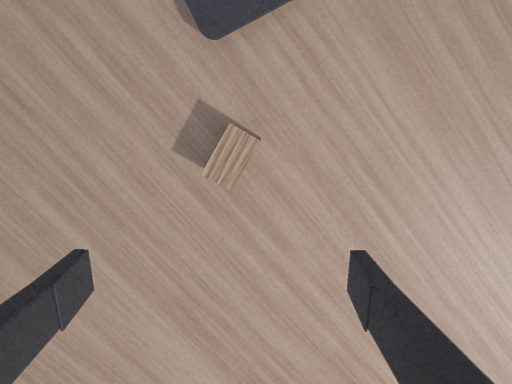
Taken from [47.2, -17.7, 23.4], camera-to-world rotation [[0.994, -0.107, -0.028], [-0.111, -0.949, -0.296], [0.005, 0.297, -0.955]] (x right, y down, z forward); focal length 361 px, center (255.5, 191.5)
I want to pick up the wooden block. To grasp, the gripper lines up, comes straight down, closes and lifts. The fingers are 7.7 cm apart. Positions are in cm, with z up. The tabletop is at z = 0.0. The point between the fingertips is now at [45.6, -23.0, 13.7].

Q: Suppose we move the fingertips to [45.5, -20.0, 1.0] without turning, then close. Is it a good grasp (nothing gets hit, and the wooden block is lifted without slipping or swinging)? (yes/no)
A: no

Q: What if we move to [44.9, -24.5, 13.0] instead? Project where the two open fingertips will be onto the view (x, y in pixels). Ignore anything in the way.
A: [91, 299] and [322, 299]

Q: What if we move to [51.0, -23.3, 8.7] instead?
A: [267, 205] and [444, 205]
